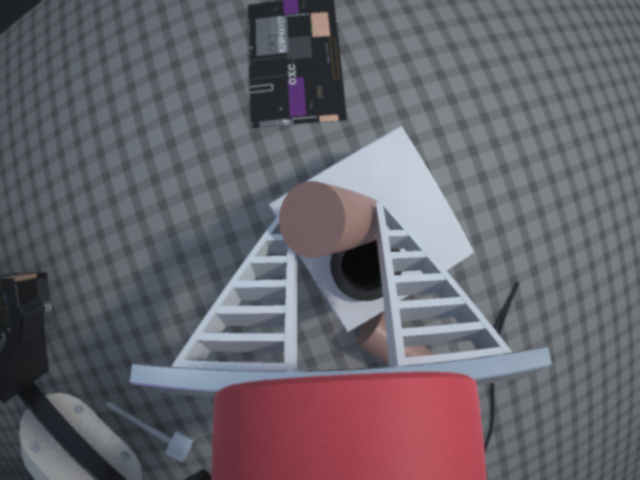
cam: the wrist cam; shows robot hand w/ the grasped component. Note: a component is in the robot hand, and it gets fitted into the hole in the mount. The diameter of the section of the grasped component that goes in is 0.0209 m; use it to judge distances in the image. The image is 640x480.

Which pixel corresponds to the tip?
(364, 219)
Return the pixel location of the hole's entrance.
(367, 265)
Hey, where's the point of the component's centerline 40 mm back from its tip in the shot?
(312, 219)
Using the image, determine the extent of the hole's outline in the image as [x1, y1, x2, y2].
[341, 239, 392, 291]
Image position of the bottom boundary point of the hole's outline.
(366, 291)
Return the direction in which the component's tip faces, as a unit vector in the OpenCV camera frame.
[0.49, -0.05, 0.87]
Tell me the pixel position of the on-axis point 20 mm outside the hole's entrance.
(374, 272)
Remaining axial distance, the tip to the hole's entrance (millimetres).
Unclear from nearly end-on: about 0 to 11 mm. A look from the side would help.
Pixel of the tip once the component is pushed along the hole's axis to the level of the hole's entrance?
(363, 219)
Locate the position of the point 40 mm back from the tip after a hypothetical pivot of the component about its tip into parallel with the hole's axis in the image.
(380, 217)
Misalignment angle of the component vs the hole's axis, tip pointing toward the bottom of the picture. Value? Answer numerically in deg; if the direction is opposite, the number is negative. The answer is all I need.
-1
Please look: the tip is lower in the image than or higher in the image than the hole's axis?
higher
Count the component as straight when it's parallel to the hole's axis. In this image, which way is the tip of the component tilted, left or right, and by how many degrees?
Right, 29 degrees
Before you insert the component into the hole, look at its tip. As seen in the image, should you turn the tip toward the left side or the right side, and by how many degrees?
The left side, 29 degrees
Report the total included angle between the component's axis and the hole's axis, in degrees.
29 degrees
